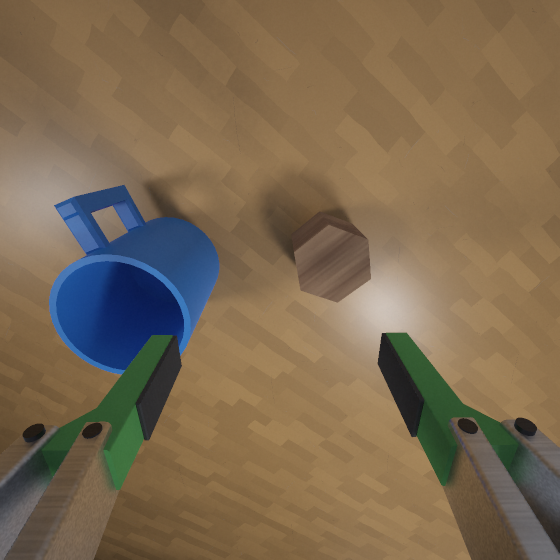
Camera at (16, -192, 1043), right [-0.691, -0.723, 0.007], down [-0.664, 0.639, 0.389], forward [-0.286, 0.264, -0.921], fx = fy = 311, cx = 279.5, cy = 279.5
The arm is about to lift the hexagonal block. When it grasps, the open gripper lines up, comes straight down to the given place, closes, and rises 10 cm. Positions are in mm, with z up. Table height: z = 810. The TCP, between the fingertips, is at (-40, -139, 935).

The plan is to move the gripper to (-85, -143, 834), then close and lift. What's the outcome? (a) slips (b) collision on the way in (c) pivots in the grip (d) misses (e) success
d
